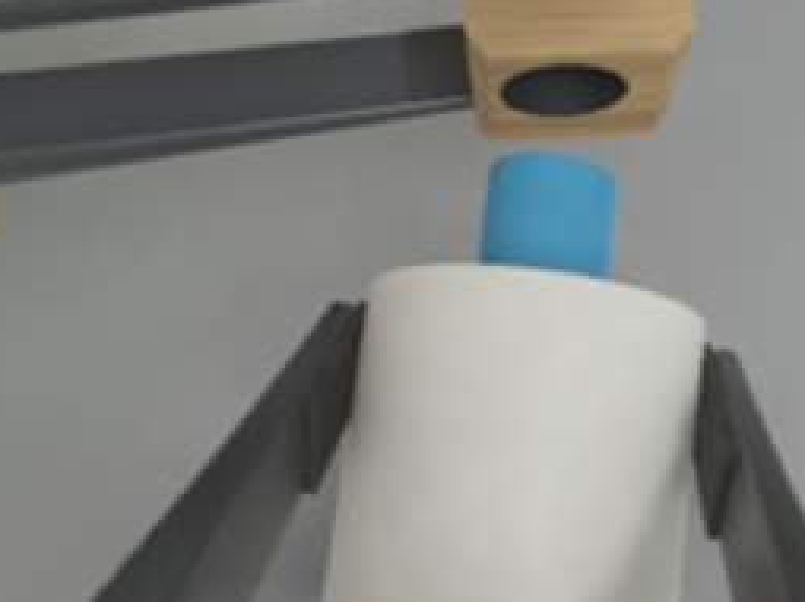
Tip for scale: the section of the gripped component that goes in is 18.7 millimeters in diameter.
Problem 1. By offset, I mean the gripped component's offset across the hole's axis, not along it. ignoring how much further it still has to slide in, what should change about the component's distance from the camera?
make it farther
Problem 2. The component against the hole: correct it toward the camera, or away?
away
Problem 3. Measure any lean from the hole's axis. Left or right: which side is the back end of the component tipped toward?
Left
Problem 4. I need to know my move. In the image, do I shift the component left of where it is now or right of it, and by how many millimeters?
Right of it, 1.9 mm
